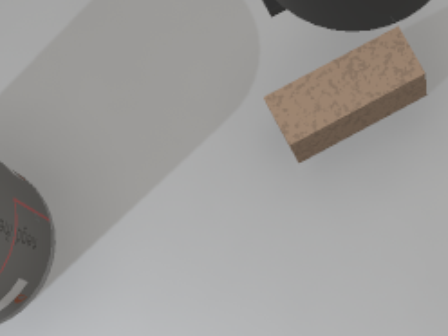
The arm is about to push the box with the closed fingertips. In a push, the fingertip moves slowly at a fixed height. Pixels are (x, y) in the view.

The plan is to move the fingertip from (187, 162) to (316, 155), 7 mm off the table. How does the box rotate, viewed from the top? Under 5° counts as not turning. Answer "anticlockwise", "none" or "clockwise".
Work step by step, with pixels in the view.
In the view, it goes mostly right.
The center of mass is at (347, 96). Projected to the push's height, it's at (349, 101).
The push's line passes below the center of mass.
Pushing right, below the center of mass, turns it counterclockwise.
Answer: anticlockwise
